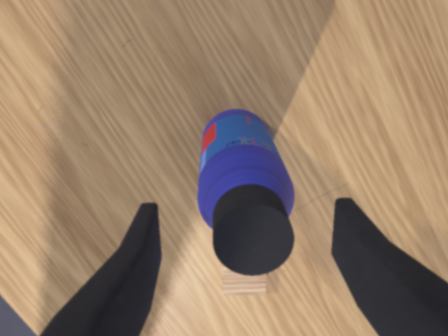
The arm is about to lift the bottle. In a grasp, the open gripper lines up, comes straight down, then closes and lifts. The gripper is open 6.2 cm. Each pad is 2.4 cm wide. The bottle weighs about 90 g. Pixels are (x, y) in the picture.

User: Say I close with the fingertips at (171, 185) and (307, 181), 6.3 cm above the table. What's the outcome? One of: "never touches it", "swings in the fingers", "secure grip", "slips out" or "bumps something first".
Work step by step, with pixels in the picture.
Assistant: Way in: clear.
The fingers overlap it by 5.1 cm from their tips.
Width at the pads: 4.0 cm
Once gripped, the pads press on it head-on.
Weight: about 90 g
Center of mass: (241, 173), 0.0 cm horizontally from the middle of where it's gripped
The pads can hold that.
Answer: secure grip
